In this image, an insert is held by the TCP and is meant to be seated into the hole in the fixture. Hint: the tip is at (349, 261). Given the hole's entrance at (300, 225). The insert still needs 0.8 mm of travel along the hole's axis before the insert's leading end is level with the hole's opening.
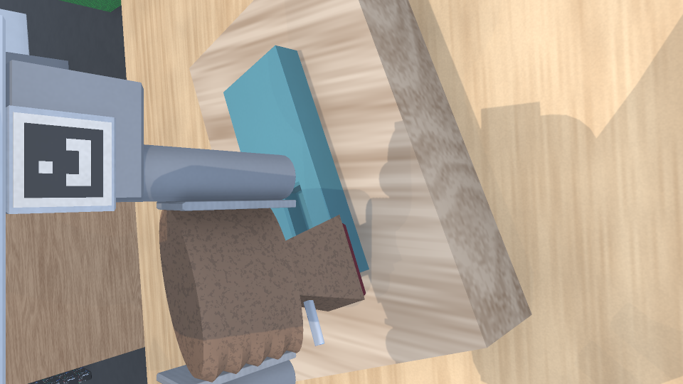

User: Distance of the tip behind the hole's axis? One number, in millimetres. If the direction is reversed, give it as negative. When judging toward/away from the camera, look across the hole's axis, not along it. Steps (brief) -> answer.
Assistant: Tip at (349, 261), hole at (300, 225)
Gap along the axis ≈ 0.8 mm
Pushed straight in, it lands at (350, 260)
Its miss has a component of 42.8 px toward the viewer
Scale that way ≈ 2.19 px/mm
Offset = 42.8 / 2.19 = 19.5 mm
Final answer: -19.5

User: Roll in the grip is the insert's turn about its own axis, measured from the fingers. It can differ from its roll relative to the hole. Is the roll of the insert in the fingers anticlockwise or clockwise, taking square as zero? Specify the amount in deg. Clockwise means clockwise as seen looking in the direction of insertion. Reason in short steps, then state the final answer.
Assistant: Across its tip, its midline runs from (339, 227) to (359, 295)
Square in the fingers, that would run from (349, 226) to (349, 296)
So it's rolled about 22° anticlockwise
Final answer: anticlockwise, 22°

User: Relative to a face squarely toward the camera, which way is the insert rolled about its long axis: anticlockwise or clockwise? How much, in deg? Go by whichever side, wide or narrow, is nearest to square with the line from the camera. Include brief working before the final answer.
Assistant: Across its tip, its midline runs from (339, 227) to (359, 295)
Square to the camera, that would run from (343, 226) to (355, 296)
So it's rolled about 10° anticlockwise
Final answer: anticlockwise, 10°

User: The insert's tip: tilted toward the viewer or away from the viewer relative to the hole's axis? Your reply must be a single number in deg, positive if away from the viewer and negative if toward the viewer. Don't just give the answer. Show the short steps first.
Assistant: If it were straight, the insert would be seen about 41° from end-on
It's seen about 42° from end-on
Its rear end leans 42 - 41 = 1° away from the viewer, so its tip points toward the viewer
Final answer: -1
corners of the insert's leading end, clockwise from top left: (333, 230), (345, 225), (366, 293), (353, 297)
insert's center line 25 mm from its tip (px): (290, 270)
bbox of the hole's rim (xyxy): [281, 184, 320, 265]
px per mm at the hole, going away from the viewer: 2.0
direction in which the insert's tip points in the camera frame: [0.67, 0.00, 0.74]
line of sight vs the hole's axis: 46°
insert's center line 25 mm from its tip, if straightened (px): (291, 275)
